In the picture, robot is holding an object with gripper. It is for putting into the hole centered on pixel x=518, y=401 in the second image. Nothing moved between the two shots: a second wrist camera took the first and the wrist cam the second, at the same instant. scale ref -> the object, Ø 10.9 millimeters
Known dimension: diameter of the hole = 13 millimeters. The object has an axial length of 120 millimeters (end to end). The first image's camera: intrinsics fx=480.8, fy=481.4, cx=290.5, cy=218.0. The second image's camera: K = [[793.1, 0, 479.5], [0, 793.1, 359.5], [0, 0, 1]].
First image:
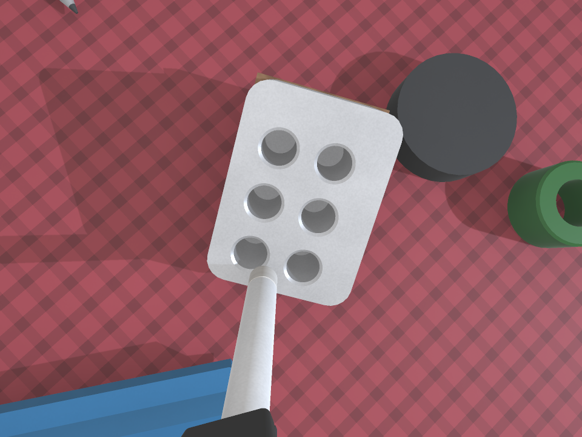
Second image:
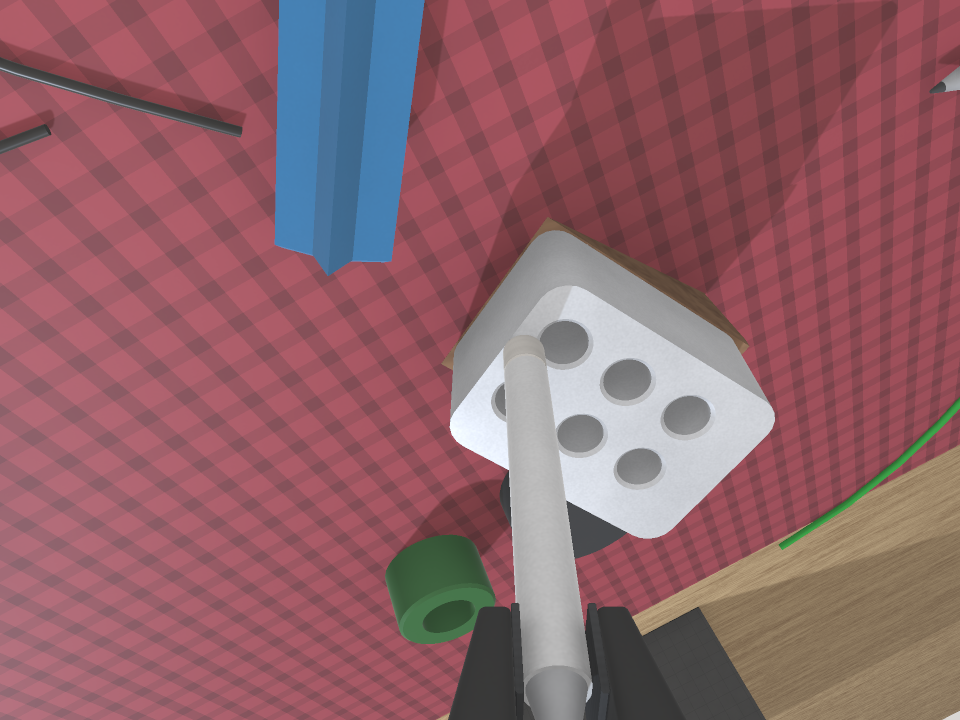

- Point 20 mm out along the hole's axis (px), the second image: (522, 444)
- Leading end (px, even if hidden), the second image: (523, 351)
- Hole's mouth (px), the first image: (303, 268)
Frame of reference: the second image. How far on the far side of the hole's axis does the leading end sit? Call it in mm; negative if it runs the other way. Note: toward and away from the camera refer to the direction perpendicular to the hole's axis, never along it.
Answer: -15.7
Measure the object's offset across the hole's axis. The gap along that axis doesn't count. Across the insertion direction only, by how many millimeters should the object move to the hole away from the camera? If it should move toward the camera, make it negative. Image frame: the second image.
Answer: +15.7 mm
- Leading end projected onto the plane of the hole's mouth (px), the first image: (263, 277)
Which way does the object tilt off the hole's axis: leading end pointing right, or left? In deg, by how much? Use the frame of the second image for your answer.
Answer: 0°
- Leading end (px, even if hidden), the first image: (263, 277)
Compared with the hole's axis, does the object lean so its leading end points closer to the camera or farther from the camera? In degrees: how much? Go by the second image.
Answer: 0°
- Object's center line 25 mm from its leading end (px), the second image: (528, 403)
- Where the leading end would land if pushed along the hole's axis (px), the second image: (523, 350)
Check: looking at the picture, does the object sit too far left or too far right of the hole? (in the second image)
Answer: Too far right
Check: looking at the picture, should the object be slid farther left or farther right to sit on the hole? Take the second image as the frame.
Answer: Farther left
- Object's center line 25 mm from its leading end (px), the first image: (259, 307)
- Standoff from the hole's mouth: 0.1 mm
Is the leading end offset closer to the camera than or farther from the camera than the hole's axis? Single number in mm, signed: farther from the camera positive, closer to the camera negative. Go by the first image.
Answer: 4.5
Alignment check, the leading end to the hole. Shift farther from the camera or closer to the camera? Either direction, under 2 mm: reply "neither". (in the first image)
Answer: Closer
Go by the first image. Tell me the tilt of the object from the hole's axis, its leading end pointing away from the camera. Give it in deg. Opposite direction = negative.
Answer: 0
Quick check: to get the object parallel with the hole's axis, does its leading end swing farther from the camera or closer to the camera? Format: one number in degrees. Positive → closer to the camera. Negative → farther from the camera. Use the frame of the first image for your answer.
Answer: 0
